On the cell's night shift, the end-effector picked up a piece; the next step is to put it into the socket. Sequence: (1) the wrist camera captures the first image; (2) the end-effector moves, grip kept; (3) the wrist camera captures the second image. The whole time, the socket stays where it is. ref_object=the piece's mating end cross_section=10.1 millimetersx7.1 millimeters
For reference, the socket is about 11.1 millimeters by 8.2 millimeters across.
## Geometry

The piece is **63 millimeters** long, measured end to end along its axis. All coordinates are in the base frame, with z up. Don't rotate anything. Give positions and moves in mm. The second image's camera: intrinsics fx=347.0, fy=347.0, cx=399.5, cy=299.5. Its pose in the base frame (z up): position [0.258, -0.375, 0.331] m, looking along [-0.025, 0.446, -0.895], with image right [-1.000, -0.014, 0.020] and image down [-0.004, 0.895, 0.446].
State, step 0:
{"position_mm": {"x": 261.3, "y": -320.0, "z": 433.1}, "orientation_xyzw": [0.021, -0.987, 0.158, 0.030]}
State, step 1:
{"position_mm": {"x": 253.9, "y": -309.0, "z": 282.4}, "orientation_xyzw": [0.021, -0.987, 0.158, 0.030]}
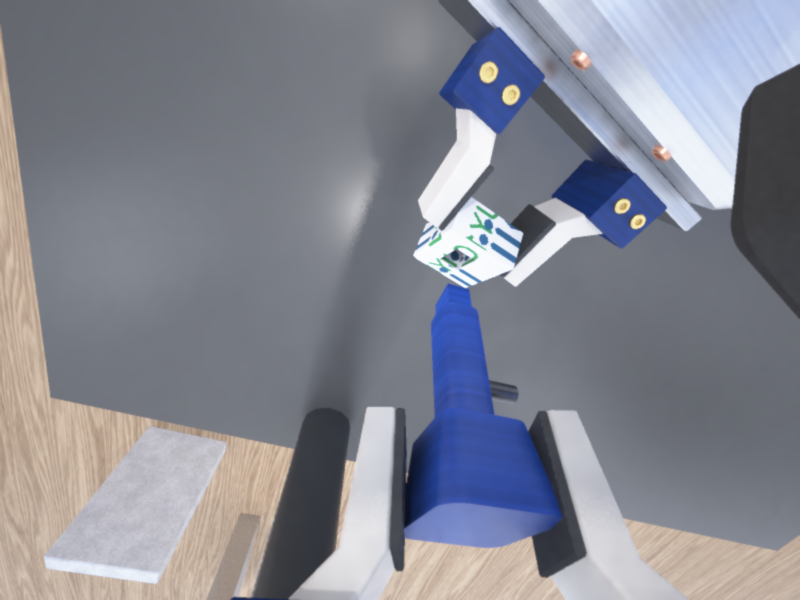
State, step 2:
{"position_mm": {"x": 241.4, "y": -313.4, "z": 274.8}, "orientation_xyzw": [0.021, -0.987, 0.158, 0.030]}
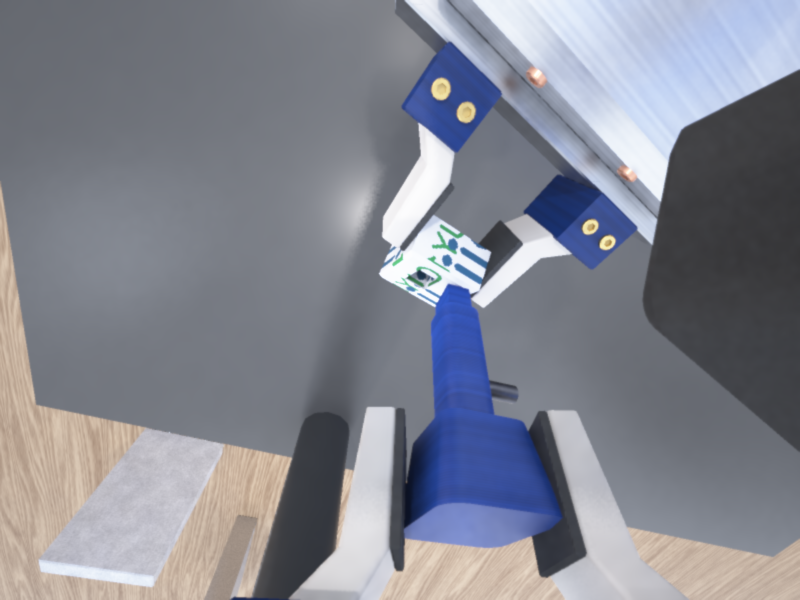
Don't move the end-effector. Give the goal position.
{"x": 241.4, "y": -313.4, "z": 274.8}
